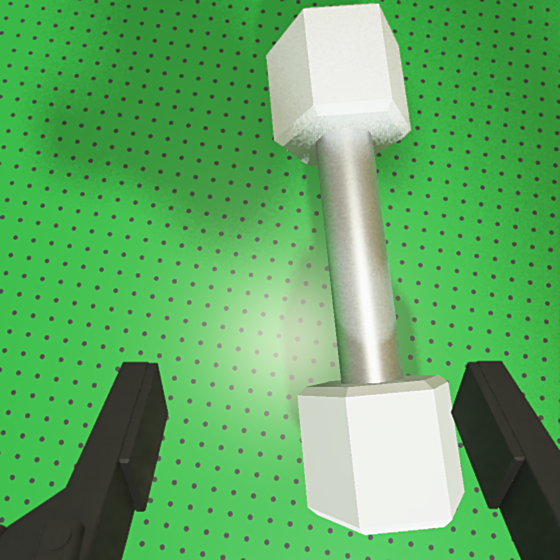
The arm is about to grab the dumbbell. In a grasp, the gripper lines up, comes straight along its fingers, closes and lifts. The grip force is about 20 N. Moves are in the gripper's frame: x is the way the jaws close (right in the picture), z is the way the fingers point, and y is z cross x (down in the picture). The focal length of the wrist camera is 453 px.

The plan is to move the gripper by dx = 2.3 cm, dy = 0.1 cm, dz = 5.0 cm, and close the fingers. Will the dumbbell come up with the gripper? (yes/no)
no

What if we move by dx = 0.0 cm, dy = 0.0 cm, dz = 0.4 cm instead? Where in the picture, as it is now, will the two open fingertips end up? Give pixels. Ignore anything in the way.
(166, 378) and (453, 377)

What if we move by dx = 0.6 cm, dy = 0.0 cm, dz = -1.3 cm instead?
(179, 428) and (500, 426)
